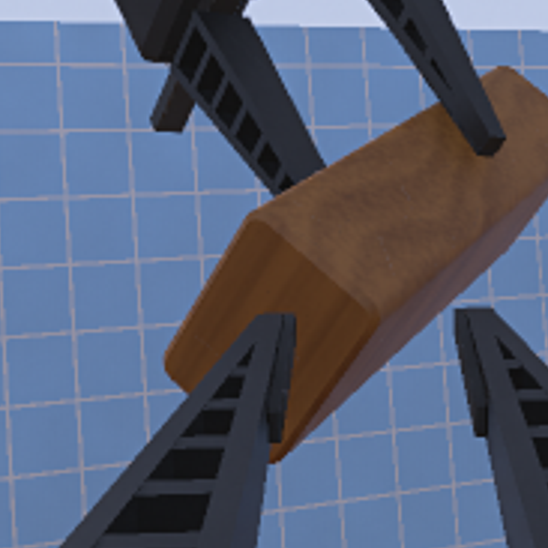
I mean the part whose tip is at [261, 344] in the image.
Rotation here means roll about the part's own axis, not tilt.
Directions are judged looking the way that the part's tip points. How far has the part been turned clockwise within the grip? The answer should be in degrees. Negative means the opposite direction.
-3
